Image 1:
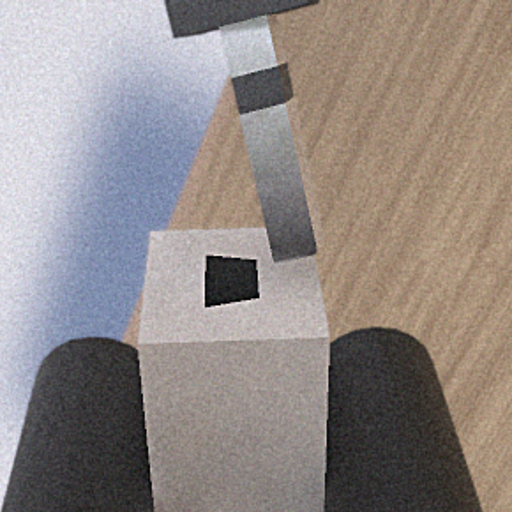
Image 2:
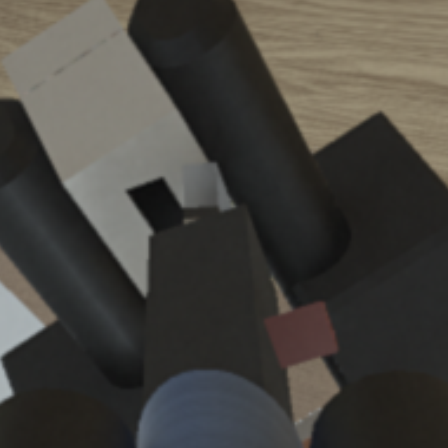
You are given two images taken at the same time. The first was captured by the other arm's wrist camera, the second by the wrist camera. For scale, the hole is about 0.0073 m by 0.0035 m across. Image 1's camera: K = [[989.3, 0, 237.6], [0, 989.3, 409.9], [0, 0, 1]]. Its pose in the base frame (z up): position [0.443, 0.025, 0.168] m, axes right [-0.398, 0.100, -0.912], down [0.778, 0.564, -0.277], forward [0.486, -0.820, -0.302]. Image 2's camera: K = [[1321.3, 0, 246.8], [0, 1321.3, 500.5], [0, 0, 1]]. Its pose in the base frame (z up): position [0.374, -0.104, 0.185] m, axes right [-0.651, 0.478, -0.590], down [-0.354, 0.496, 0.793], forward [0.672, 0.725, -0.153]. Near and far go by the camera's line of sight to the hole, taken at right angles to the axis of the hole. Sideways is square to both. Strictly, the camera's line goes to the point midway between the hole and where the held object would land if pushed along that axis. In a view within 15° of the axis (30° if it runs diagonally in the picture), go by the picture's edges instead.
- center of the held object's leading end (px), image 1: x=300, y=250
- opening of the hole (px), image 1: x=231, y=279
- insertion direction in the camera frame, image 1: [0.03, 0.81, 0.59]
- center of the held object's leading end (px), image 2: x=209, y=190
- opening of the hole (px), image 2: x=160, y=207
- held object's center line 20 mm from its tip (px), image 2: x=215, y=296
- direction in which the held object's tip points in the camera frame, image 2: [-0.04, -0.60, 0.80]
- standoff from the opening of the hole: 1.9 mm
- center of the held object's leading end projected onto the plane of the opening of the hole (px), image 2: x=202, y=179
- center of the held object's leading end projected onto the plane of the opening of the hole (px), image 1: x=300, y=276
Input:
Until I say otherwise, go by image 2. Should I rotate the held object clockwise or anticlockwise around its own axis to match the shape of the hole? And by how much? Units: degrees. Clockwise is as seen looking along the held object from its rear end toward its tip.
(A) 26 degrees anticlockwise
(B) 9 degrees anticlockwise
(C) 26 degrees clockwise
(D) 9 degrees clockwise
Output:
B
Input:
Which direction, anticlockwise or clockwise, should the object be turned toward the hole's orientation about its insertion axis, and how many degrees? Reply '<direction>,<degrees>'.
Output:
anticlockwise,9
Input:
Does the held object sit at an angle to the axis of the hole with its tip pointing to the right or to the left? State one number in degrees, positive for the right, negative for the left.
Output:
12
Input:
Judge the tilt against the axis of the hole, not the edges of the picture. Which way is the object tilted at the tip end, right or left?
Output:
Right
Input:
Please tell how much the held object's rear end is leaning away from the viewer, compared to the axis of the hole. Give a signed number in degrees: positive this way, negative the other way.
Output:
-16
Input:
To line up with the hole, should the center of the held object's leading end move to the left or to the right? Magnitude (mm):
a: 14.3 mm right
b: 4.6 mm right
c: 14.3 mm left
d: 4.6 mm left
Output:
d
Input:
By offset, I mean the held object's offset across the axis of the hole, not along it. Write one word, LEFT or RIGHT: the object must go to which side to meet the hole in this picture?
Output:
LEFT
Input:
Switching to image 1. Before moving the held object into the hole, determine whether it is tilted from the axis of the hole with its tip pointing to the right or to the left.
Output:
right
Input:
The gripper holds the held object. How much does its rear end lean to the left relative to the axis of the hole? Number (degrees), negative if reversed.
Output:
12
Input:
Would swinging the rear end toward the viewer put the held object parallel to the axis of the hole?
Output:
yes
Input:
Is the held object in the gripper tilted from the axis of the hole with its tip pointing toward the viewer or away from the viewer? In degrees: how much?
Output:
16 degrees toward
